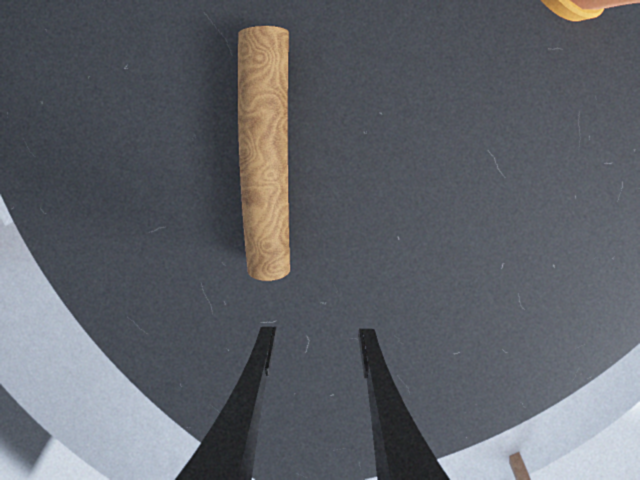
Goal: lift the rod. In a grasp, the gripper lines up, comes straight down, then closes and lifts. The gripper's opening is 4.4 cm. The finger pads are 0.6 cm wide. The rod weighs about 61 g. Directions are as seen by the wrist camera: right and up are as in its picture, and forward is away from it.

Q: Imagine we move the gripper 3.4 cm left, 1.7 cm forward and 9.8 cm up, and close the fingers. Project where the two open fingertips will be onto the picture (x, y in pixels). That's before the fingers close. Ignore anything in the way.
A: (226, 159) and (297, 159)

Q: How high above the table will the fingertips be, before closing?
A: 1.6 cm

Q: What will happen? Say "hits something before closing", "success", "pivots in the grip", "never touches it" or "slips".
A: success
